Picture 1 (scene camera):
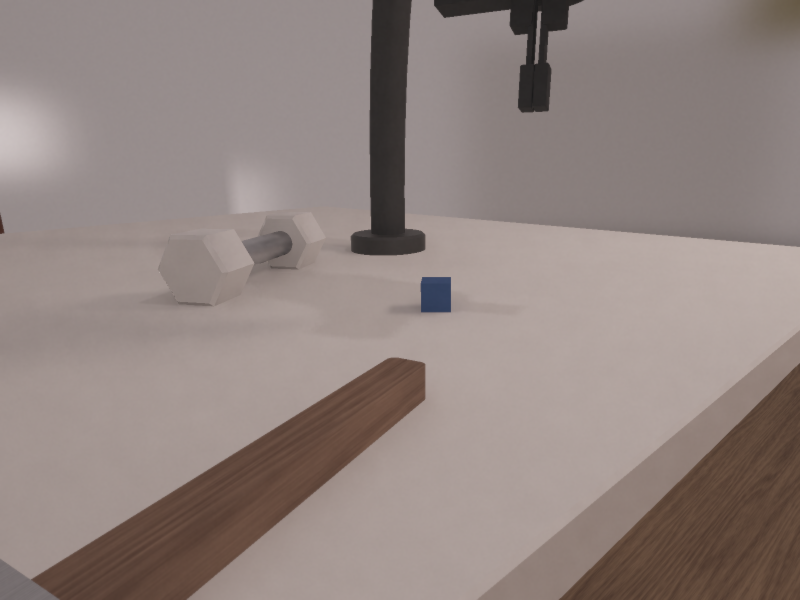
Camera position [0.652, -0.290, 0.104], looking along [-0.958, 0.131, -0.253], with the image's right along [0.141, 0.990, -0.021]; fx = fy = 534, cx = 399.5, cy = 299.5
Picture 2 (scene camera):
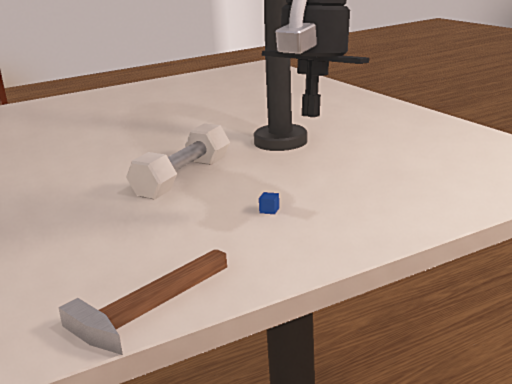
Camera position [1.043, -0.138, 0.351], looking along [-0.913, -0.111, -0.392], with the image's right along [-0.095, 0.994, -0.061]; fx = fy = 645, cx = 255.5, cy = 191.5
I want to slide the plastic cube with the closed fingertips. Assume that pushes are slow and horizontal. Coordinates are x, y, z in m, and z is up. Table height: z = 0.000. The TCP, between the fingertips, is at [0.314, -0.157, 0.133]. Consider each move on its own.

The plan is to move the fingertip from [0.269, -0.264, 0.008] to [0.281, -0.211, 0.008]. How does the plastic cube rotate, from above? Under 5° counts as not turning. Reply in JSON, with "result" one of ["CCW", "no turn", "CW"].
{"result": "CW"}

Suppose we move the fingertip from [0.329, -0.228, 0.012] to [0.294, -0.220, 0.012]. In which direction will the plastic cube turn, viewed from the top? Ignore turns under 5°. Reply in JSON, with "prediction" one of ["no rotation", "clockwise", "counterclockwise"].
{"prediction": "clockwise"}
